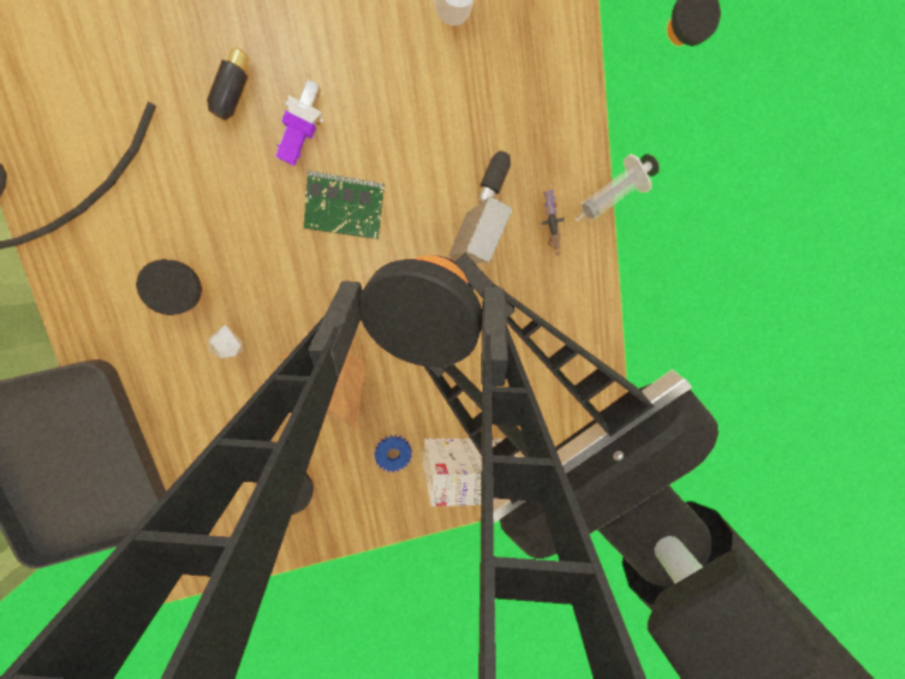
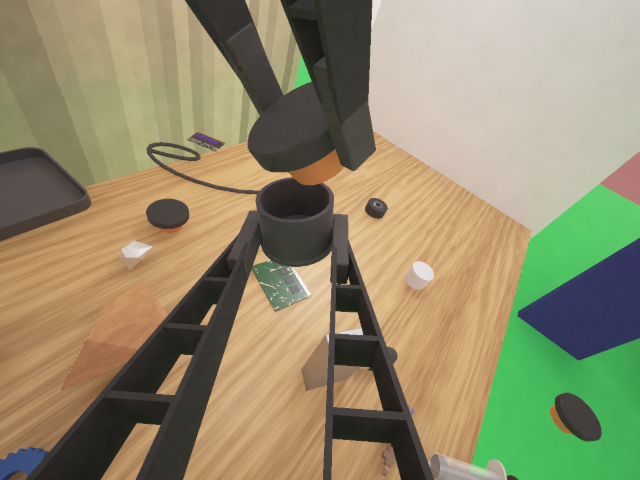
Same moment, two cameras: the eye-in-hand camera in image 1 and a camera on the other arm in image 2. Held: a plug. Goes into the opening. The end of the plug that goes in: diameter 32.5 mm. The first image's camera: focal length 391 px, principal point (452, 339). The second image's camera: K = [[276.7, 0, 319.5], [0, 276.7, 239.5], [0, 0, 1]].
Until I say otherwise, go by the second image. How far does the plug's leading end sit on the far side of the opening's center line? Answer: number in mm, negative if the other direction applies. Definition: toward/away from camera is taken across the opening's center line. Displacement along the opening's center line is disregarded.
5.3
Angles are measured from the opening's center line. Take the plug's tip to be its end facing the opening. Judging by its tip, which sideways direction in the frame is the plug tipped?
Right
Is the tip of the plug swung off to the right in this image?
Yes.
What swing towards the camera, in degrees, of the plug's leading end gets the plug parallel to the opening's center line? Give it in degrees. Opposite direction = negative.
8.0
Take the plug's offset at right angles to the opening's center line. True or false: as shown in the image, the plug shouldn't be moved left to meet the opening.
False
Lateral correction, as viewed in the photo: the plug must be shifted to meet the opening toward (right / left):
Left
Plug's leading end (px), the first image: (434, 285)
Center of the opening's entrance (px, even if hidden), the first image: (429, 307)
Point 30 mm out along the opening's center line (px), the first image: (420, 327)
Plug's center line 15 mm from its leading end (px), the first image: (424, 309)
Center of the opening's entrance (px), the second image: (295, 197)
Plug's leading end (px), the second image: (321, 161)
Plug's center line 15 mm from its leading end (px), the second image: (306, 134)
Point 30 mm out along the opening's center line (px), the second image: (290, 134)
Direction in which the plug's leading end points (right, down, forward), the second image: [0.42, 0.54, 0.72]
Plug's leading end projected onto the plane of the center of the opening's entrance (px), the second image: (321, 190)
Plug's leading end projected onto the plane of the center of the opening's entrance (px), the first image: (438, 278)
